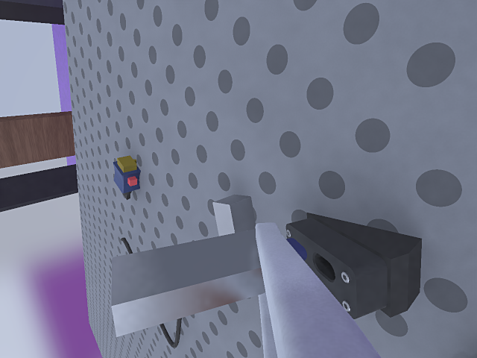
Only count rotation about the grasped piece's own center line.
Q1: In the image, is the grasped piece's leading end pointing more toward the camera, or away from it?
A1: Away
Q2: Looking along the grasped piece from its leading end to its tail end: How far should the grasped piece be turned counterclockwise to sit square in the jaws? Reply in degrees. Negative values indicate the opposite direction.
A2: -8
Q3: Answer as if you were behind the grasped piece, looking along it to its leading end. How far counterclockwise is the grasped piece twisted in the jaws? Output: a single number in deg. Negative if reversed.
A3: -8
